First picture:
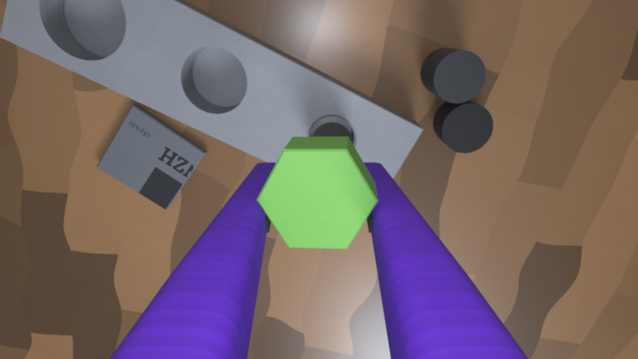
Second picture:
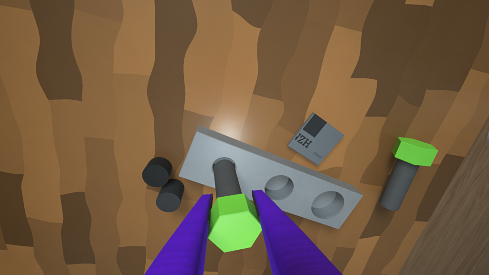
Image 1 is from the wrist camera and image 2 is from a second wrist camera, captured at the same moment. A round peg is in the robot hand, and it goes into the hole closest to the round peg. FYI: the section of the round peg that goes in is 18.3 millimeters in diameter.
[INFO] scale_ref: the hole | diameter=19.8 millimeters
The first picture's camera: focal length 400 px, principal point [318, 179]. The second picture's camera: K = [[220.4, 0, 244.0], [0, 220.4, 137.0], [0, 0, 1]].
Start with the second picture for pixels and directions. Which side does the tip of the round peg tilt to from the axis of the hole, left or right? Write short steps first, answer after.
Tip at [224, 168]
50 mm back along its center line: [231, 208]
If it were straight, that would be at [224, 206]
The difference has a component of 7.2 px right
At about 1.53 px/mm, that's 7.2 / 1.53 = 4.7 mm
Its tail end leans asin(4.7 / 50) = 5° that way, so its tip points left
Final answer: left

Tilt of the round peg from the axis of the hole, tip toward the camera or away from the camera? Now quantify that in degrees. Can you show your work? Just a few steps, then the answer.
If it were straight, the round peg would be seen about 29° from end-on
It's seen about 32° from end-on
Its tail end leans 32 - 29 = 3° away from the camera, so its tip points toward the camera
Final answer: toward, 3°

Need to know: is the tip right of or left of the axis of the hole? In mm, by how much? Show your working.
Tip at [224, 168], hole at [224, 168]
Gap along the axis ≈ 2.4 mm
Pushed straight in, it lands at [224, 167]
Its miss has a component of 0.1 px left
Scale that way ≈ 1.15 px/mm
Offset = 0.1 / 1.15 = 0.1 mm
Final answer: left, 0.1 mm
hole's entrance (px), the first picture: [331, 139]
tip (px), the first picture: [332, 143]
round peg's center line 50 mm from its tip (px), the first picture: [322, 177]
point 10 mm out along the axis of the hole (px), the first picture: [332, 145]
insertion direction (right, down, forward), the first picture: [0.00, -0.36, 0.93]
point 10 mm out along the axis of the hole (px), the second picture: [224, 174]
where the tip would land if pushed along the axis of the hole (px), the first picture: [331, 141]

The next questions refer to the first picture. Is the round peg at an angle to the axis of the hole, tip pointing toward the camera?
no

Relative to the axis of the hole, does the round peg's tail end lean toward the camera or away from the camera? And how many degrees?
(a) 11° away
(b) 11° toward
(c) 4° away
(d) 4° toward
d
